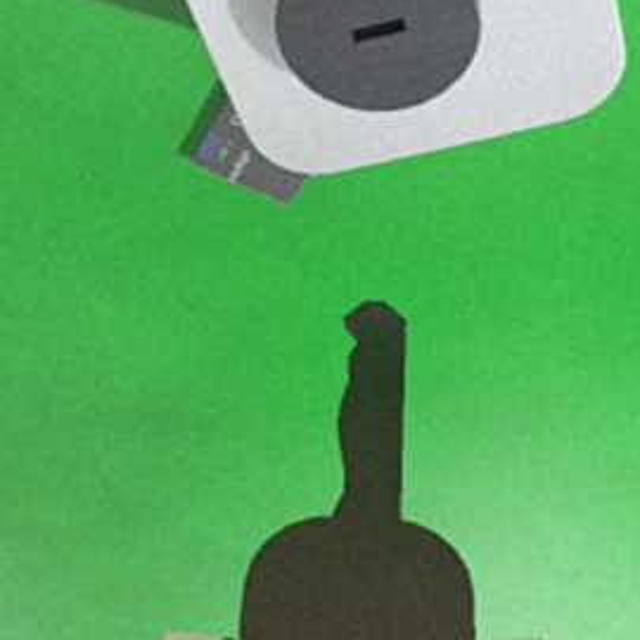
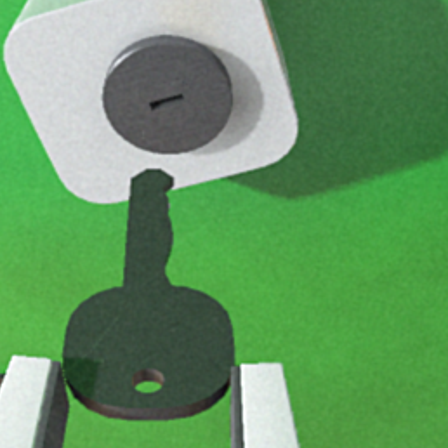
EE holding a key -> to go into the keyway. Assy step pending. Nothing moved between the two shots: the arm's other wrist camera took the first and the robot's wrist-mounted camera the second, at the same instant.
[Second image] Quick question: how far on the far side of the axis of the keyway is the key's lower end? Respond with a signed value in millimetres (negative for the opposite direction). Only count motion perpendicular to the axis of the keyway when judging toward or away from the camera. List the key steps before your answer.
The second image: tip at [153, 172], keyway at [166, 102]
The first image: tip at [375, 304], keyway at [378, 30]
Let g be the gap along the axis, d the offset away from the second image's camera, and s the offset to the right in the second image
s ≈ -1.3 mm
In the second image it looks 13.0 mm out along the axis: 0.51 g + 0.86 d + 0.01 s = 13.0
In the first image it looks 33.8 mm out along the axis: 0.53 g - 0.84 d - 0.09 s = 33.8
Solving: g = 45.1 mm, d = -11.6 mm
Answer: -11.6
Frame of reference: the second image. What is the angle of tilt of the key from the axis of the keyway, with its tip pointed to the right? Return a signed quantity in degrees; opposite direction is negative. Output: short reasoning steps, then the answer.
Tip at [153, 172]
50 mm back along its center line: [148, 395]
If it were straight, that would be at [130, 398]
The difference has a component of 17.3 px to the right
At about 8.07 px/mm, that's 17.3 / 8.07 = 2.1 mm
Its tail end leans asin(2.1 / 50) = 2° that way, so its tip points to the left
Answer: -2
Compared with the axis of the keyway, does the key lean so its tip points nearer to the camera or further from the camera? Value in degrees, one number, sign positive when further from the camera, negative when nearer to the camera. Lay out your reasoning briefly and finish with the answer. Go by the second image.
If it were straight, the key would be seen about 36° from end-on
It's seen about 35° from end-on
Its tail end leans 36 - 35 = 1° nearer to the camera, so its tip points further from the camera
Answer: 1
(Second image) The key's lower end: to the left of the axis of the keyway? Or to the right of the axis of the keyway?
left
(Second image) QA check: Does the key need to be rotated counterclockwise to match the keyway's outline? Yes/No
Yes
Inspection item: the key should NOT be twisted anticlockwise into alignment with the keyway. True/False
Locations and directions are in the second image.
False
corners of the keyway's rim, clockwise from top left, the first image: [349, 30], [403, 17], [407, 30], [353, 43]
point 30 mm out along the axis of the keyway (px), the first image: [376, 155]
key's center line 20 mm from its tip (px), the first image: [367, 438]
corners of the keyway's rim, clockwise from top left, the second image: [148, 102], [182, 93], [185, 101], [151, 110]
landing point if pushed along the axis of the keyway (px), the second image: [165, 59]
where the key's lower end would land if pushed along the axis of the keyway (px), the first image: [377, 93]
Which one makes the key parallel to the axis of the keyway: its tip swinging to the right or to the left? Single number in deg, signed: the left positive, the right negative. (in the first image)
3
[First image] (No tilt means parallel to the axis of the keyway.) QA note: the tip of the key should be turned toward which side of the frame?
Left
